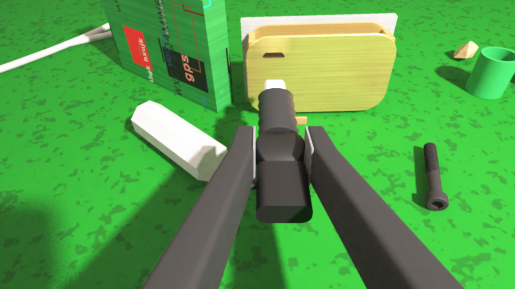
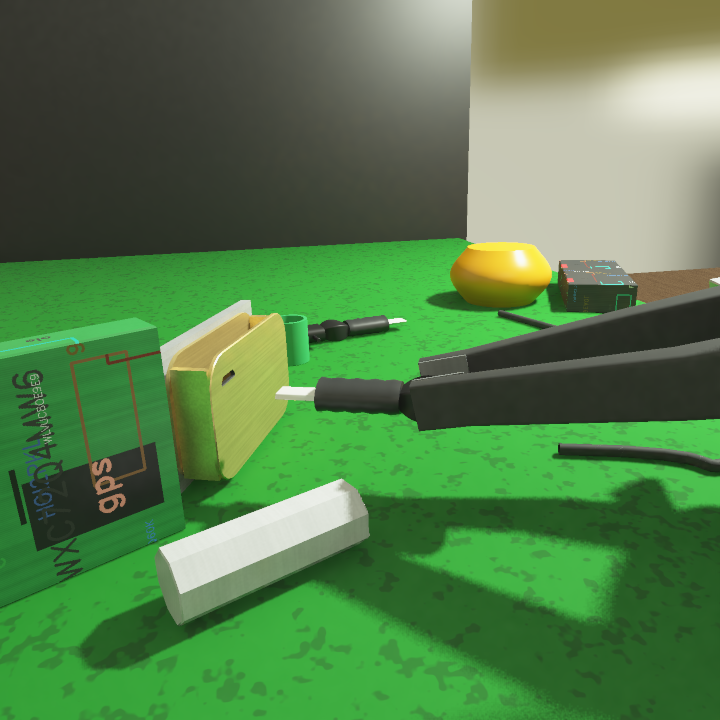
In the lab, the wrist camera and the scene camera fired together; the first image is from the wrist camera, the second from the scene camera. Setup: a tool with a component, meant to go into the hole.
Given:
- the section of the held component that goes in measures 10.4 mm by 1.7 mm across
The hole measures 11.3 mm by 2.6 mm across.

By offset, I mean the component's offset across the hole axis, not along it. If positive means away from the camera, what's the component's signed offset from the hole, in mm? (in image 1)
+4.8 mm
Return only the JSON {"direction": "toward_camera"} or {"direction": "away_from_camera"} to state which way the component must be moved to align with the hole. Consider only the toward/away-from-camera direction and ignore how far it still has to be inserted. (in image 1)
{"direction": "toward_camera"}
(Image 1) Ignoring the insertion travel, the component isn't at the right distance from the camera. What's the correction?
Bring it closer to the camera.
